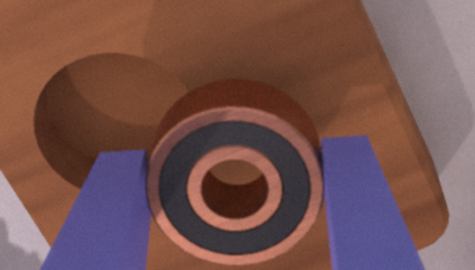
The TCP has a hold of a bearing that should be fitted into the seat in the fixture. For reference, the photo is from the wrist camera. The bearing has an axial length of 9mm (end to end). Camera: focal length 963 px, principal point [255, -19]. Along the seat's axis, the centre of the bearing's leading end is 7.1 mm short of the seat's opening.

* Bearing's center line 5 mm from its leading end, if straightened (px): [236, 177]
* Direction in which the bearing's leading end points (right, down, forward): [0.02, -0.31, 0.95]
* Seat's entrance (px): [117, 127]
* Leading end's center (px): [236, 156]
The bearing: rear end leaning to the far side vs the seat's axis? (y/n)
No
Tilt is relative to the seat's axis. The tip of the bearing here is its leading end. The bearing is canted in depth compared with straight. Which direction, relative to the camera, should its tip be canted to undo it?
Toward the camera
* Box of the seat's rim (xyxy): [34, 52, 200, 198]
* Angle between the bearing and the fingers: 7°
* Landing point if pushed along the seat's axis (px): [238, 129]
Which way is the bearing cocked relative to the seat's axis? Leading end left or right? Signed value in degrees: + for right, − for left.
1
